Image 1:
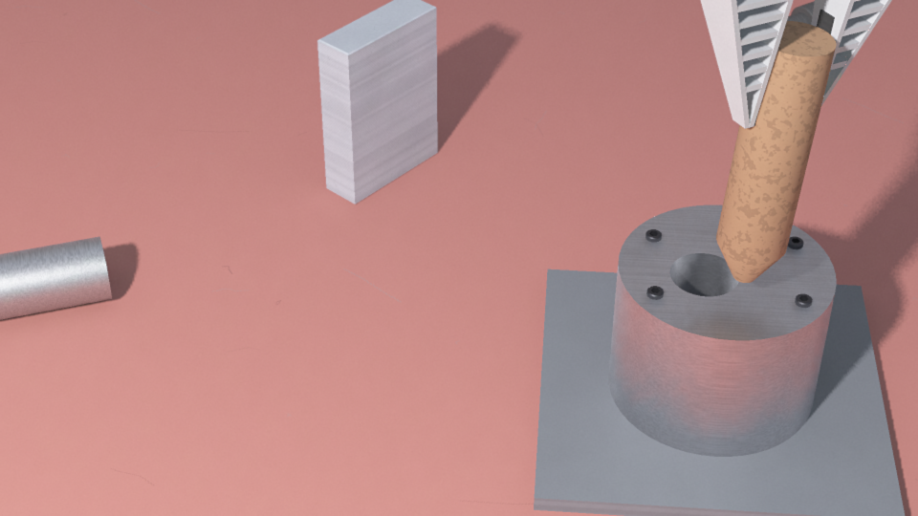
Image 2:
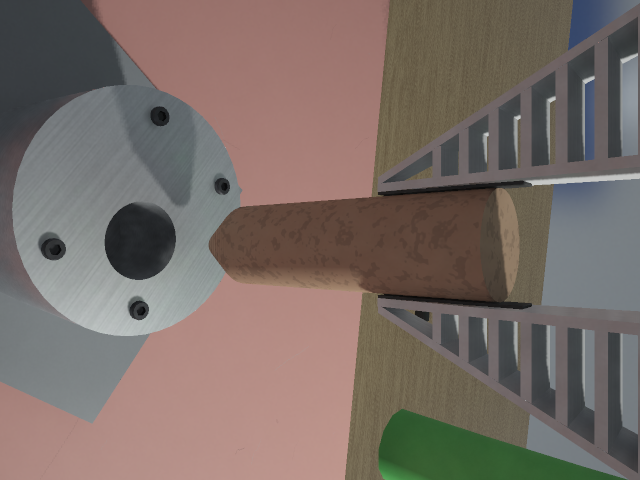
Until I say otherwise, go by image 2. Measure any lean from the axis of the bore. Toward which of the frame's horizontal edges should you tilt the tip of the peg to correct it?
Toward the top edge
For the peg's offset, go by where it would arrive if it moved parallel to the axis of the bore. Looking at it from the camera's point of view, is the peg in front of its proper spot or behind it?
behind
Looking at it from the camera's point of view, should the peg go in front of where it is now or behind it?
front
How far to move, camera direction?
18 mm toward the camera.
